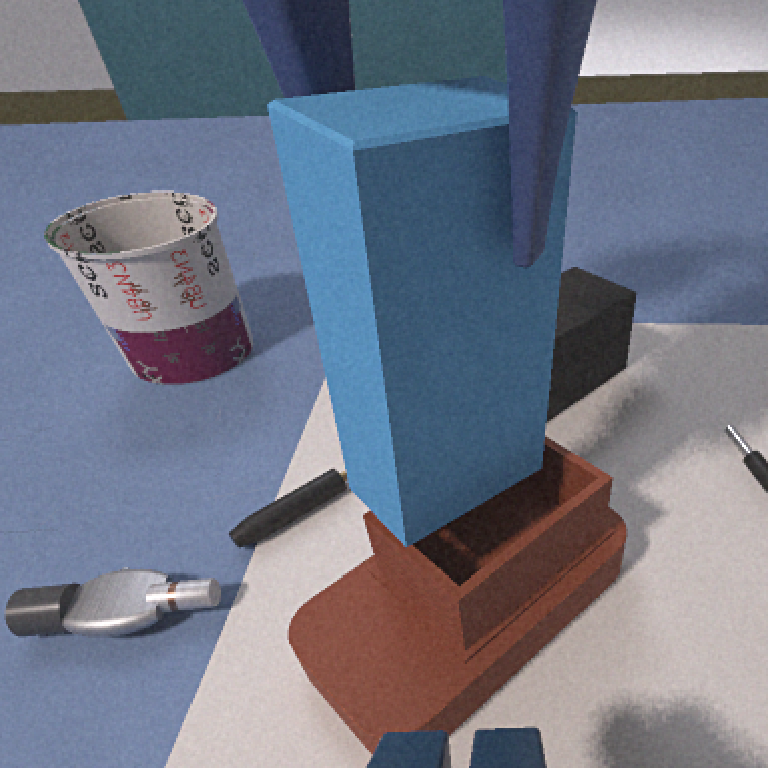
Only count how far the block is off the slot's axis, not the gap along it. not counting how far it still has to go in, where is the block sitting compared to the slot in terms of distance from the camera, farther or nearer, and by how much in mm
farther, 5.4 mm
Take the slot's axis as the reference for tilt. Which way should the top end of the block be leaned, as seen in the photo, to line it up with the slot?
Left
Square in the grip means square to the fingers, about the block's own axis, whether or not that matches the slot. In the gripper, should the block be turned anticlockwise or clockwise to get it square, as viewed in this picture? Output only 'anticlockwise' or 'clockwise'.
anticlockwise
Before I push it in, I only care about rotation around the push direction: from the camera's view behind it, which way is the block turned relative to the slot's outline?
Clockwise
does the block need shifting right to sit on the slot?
yes
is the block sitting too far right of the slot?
no
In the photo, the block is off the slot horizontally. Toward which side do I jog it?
The right side
